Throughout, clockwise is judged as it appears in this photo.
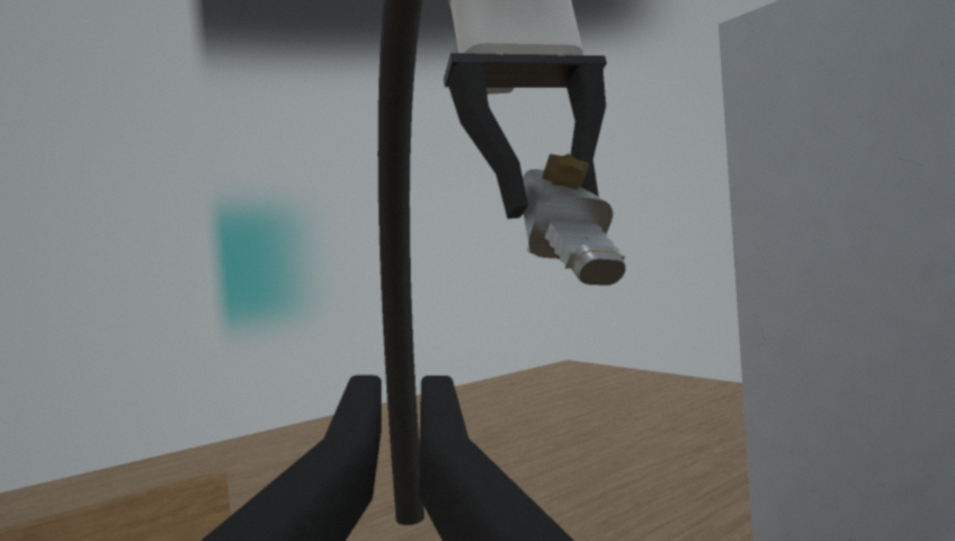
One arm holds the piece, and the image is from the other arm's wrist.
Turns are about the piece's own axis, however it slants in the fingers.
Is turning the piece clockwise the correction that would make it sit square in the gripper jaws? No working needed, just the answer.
No
